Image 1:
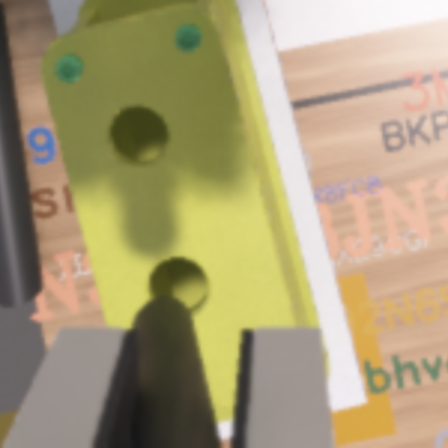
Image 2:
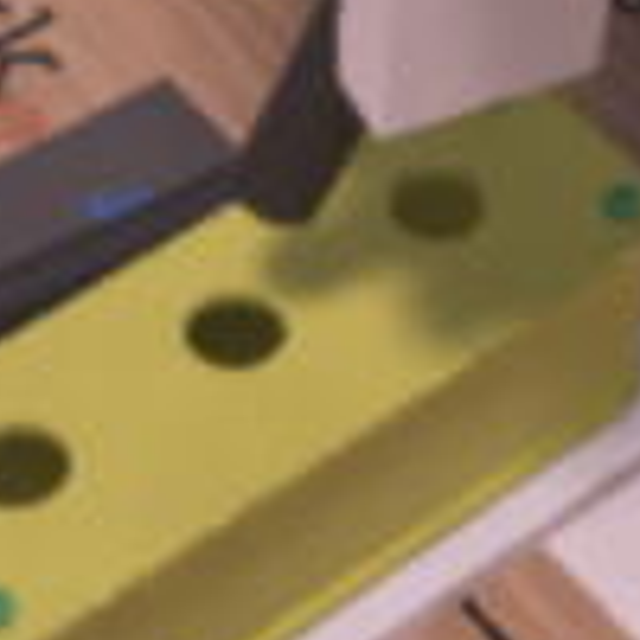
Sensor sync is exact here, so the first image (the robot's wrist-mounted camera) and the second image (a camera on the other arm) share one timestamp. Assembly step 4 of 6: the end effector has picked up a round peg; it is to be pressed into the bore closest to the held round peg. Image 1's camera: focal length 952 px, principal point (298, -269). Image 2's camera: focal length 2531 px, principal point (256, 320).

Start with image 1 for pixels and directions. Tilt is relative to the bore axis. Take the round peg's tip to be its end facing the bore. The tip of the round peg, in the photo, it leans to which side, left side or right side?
left

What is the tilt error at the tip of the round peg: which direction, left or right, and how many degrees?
Left, 6°

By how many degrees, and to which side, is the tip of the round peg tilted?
6° to the left

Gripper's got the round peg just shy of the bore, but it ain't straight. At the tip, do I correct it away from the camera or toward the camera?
Toward

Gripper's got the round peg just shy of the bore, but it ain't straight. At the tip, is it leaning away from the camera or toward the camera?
Away

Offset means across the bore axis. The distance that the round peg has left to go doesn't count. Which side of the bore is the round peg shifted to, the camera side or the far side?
The camera side, 4.7 mm.

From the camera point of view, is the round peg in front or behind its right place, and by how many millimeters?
In front, 4.7 mm
